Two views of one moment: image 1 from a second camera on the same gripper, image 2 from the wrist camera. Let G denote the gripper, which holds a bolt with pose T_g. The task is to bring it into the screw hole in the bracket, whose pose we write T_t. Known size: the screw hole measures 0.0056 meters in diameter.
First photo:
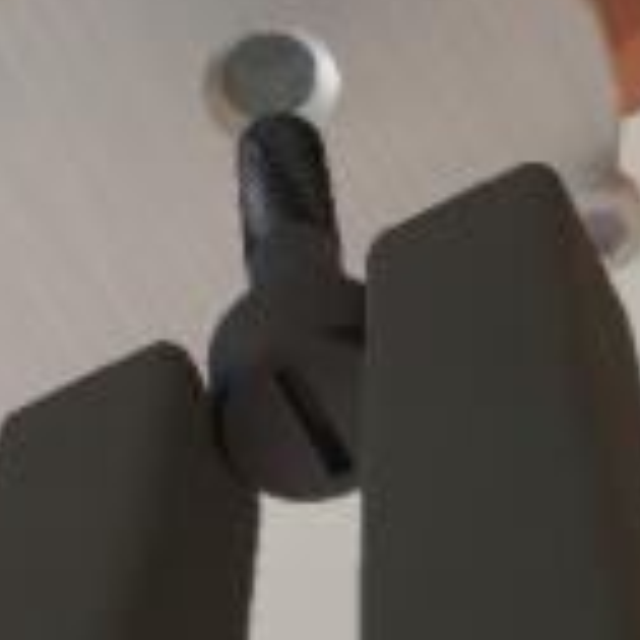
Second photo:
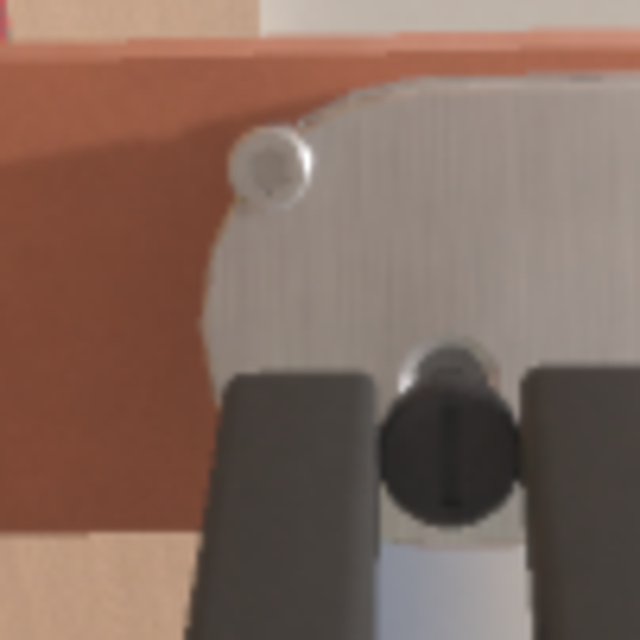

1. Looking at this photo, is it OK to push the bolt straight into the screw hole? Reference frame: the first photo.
Yes. It's lined up and straight, so guide it straight in.
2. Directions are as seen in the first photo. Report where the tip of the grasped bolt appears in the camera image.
(280, 150)
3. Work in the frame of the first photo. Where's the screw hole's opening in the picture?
(270, 86)
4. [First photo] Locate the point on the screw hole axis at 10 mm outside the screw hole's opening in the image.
(281, 187)
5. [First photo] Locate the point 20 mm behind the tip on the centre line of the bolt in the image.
(311, 391)
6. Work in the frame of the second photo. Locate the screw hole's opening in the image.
(450, 385)
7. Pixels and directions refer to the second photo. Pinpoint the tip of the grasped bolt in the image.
(448, 402)
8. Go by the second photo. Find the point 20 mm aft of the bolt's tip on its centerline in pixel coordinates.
(450, 451)
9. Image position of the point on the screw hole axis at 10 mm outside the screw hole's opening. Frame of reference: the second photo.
(452, 407)
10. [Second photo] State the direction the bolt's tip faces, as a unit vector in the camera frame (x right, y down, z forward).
[-0.01, -0.05, 1.00]
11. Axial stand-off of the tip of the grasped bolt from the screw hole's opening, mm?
6.9 mm
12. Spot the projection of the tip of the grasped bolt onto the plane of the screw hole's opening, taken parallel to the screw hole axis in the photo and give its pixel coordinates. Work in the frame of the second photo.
(447, 387)
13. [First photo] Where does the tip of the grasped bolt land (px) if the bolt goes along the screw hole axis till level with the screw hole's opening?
(272, 82)
